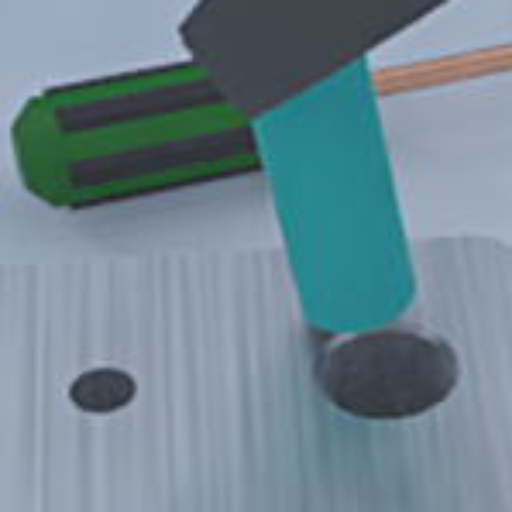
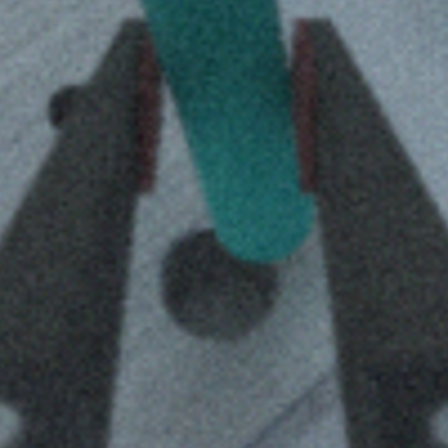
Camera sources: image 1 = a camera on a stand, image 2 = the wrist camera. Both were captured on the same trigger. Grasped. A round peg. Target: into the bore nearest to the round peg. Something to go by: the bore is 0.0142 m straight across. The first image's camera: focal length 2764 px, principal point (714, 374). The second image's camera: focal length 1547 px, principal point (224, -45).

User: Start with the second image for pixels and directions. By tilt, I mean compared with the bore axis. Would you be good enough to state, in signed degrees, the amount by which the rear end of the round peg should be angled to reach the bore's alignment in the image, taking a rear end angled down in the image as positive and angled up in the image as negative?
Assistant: +6°
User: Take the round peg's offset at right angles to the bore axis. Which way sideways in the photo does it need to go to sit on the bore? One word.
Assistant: left
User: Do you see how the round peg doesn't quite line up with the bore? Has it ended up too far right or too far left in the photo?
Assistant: It's ended up too far right.
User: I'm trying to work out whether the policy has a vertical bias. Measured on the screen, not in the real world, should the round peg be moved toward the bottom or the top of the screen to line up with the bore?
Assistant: Bottom
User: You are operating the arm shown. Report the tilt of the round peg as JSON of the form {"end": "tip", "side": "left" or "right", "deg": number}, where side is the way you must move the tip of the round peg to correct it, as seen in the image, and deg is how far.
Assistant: {"end": "tip", "side": "left", "deg": 5}
